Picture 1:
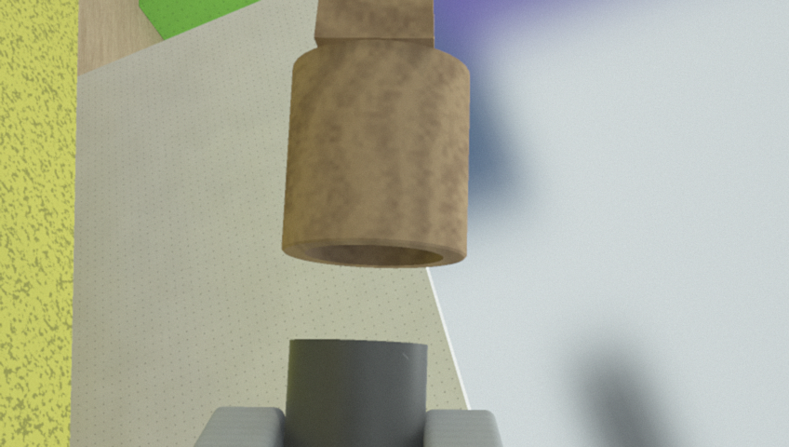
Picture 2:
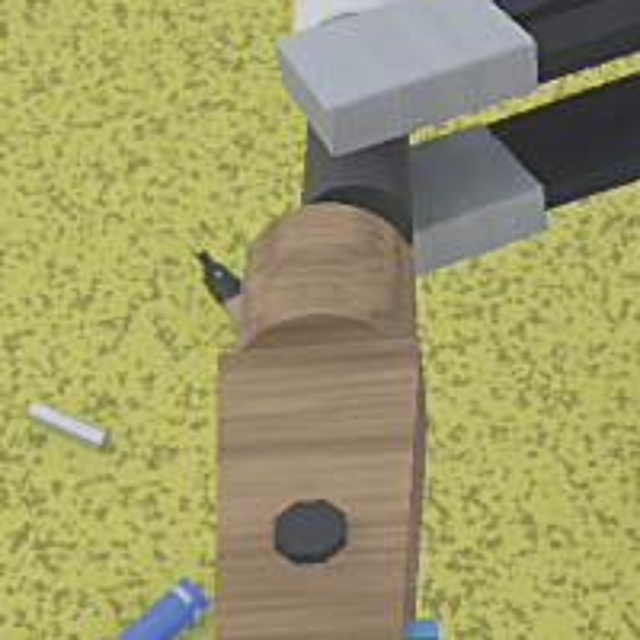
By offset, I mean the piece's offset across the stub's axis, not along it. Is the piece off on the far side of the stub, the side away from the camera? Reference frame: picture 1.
Yes
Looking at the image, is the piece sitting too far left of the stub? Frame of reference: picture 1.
No
